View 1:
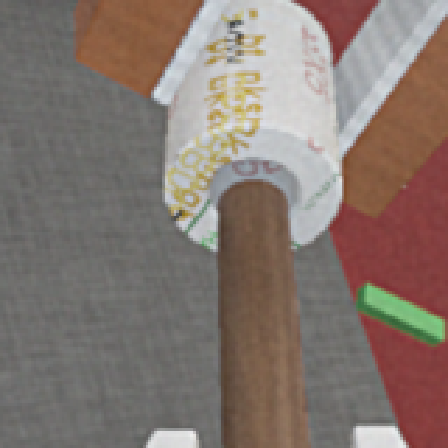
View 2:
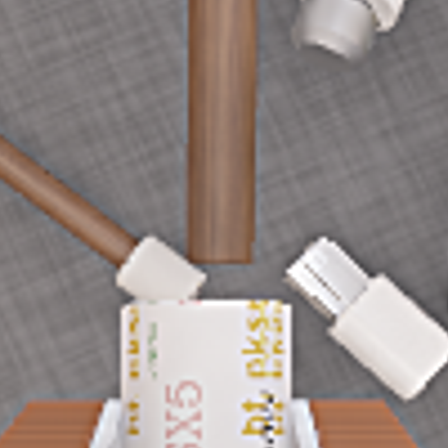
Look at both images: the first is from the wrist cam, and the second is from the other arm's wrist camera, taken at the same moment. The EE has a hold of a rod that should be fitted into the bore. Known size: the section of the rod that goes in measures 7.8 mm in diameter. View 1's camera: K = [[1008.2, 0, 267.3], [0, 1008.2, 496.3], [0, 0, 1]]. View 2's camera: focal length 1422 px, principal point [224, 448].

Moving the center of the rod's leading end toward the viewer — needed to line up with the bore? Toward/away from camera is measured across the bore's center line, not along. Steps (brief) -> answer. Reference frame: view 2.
View 2: tip at [219, 263], bore at [206, 305]
View 1: tip at [252, 209], bore at [253, 197]
Let g be the gap along the axis, d the offset away from view 2's camera, and s the offset to the right in view 2
s ≈ 1.5 mm
In view 2 it looks 4.8 mm out along the axis: 1.0 g - 0.06 d = 4.8
In view 1 it looks 1.2 mm out along the axis: 0.68 g + 0.61 d - 0.4 s = 1.2
Solving: g = 4.7 mm, d = -2.2 mm
Final answer: no
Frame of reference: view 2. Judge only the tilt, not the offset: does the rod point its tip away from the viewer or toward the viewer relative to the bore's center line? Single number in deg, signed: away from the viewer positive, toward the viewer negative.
4
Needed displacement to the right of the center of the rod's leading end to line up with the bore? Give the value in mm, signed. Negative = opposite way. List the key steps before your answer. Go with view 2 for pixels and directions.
Tip at [219, 263], bore at [206, 305]
Gap along the axis ≈ 4.7 mm
Pushed straight in, it lands at [219, 304]
Its miss has a component of 13.2 px to the right
Scale that way ≈ 8.7 px/mm
Offset = 13.2 / 8.7 = 1.5 mm
Final answer: -1.5
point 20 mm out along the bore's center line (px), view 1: [254, 337]
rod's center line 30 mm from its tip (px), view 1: [265, 430]
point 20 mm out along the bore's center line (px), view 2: [206, 131]
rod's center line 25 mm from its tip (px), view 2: [222, 38]
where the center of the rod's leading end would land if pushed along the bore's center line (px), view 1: [252, 178]
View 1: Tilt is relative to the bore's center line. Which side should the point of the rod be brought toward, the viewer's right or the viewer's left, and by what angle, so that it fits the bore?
The viewer's right, 2°
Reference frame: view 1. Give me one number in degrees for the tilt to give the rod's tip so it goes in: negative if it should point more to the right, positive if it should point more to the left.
-2°
